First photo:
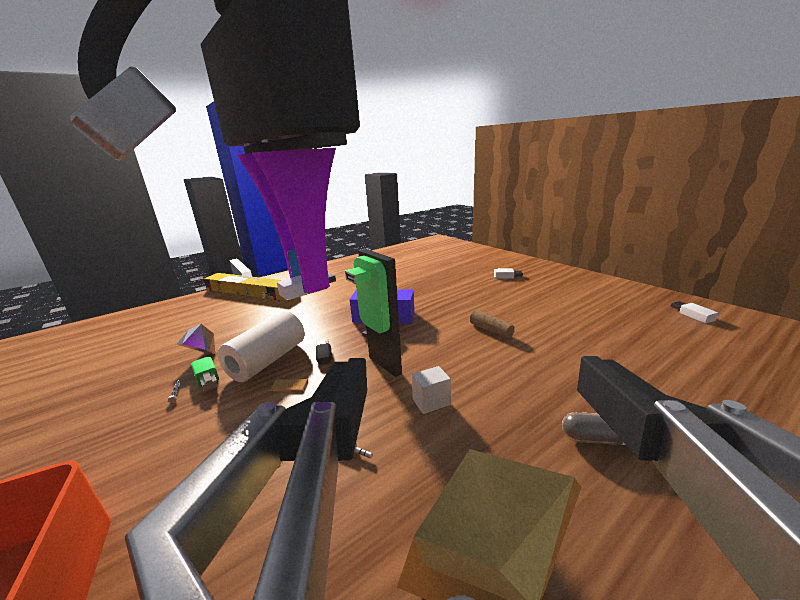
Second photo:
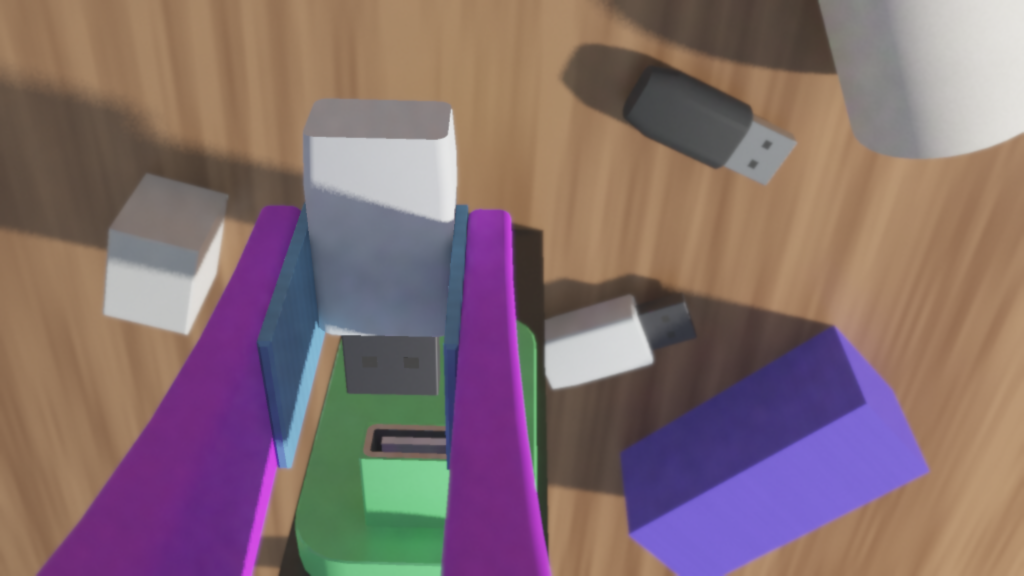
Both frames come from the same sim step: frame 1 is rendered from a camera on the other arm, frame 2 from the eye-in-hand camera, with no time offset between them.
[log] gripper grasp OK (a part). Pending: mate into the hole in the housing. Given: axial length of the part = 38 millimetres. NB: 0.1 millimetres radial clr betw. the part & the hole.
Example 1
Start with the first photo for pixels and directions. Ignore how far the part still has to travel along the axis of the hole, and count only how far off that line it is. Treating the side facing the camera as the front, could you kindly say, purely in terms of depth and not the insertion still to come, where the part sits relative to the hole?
In front of it

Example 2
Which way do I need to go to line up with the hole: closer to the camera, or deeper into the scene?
Deeper into the scene.

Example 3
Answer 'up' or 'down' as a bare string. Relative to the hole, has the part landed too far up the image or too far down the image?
up

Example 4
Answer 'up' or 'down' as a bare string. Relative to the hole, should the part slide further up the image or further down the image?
down
